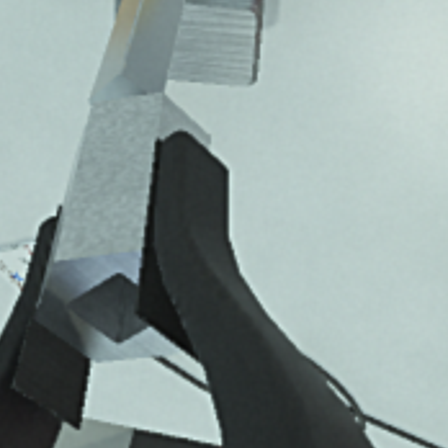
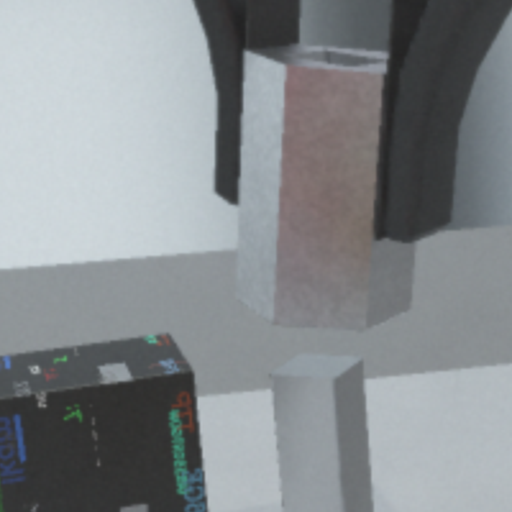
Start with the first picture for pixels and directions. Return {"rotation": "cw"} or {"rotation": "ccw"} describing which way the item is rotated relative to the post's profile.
{"rotation": "cw"}
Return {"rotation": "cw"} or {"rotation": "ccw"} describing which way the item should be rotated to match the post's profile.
{"rotation": "ccw"}
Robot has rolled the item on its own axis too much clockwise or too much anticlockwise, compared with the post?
clockwise
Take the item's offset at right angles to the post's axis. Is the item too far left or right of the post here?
right
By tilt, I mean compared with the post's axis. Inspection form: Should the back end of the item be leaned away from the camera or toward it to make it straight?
The back end should be leaned 7° away from the camera.
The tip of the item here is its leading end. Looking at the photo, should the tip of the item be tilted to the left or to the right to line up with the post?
To the right.
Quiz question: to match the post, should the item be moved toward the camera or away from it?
Away from it
